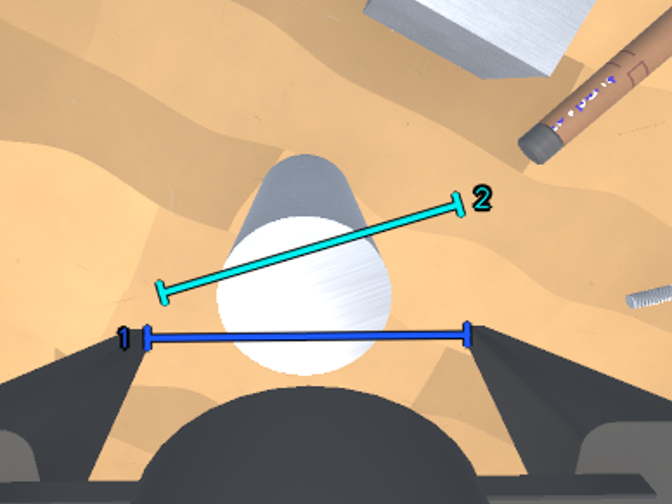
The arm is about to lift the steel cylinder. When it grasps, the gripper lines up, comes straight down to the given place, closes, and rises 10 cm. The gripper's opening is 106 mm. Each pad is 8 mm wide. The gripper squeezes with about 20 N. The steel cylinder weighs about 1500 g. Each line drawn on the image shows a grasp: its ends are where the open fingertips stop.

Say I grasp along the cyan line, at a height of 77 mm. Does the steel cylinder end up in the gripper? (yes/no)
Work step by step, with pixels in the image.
Open fingertips: (162, 293) and (458, 204)
Way in: clear.
The fingers overlap it by 37 mm from their tips.
Width at the pads: 46 mm
Once gripped, the pads press on it head-on.
Weight: about 1500 g
Center of mass: (305, 235), 2 mm horizontally from the middle of where it's gripped
The pads can hold that.
Answer: yes
